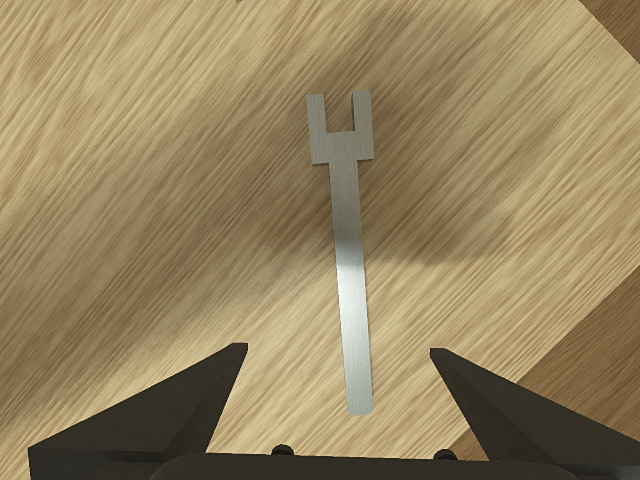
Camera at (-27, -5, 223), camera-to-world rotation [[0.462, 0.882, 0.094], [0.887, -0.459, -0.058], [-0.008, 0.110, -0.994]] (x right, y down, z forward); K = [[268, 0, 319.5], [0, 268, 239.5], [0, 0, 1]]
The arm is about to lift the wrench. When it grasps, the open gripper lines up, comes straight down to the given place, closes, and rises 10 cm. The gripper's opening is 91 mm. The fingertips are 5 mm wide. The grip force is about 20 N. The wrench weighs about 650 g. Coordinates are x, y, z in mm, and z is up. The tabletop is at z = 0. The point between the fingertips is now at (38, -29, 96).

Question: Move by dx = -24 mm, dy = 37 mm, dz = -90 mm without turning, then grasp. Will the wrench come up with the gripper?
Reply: Yes.
